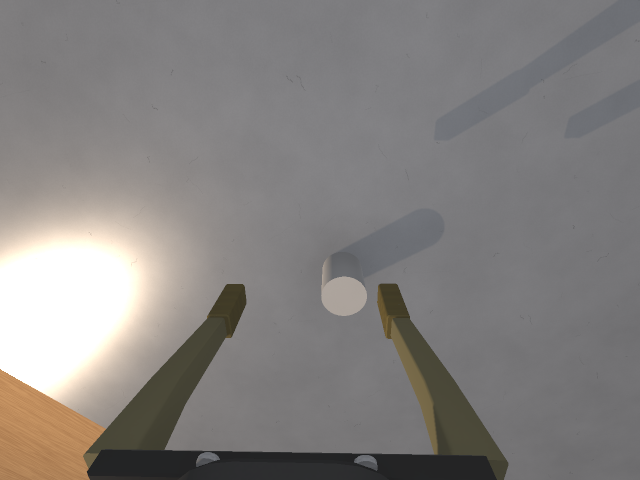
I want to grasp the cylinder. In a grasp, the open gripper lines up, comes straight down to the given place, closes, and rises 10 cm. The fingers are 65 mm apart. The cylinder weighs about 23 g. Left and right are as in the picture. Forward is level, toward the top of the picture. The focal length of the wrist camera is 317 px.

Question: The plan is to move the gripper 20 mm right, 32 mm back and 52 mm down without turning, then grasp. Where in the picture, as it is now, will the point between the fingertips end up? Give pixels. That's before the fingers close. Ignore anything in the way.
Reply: (345, 294)

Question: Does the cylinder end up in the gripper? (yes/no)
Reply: yes

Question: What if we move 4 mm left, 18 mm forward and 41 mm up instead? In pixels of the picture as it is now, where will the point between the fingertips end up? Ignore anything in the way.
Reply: (293, 312)

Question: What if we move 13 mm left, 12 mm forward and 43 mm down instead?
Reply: (293, 238)

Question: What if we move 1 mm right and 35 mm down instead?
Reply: (316, 262)

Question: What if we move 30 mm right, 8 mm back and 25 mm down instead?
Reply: (366, 283)

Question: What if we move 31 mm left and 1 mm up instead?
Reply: (248, 293)

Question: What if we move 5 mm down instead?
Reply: (311, 288)

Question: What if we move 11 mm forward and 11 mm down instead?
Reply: (312, 264)

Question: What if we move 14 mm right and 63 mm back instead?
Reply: (336, 390)
